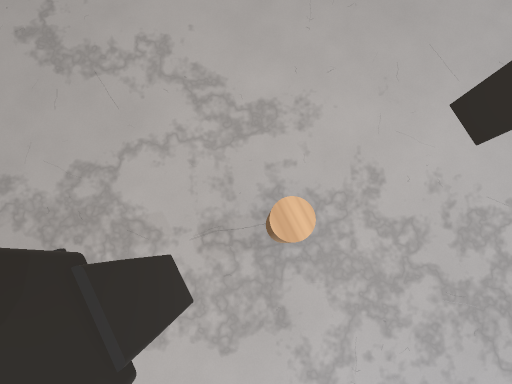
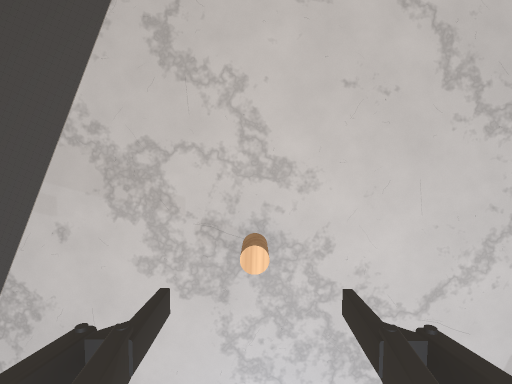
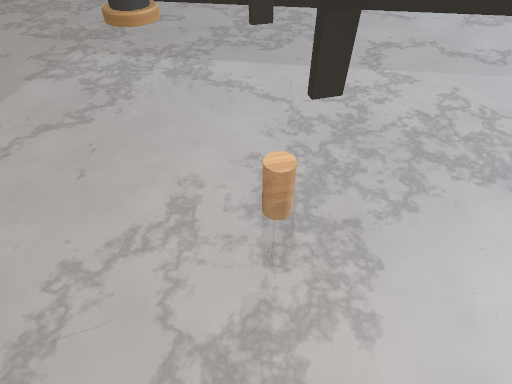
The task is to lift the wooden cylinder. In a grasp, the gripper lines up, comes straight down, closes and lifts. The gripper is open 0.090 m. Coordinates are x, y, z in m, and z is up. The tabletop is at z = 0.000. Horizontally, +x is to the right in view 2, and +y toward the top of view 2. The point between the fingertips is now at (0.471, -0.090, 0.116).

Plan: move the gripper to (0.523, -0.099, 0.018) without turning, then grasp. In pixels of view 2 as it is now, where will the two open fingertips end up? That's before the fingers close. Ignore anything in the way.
(264, 262) and (370, 262)

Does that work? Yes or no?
No
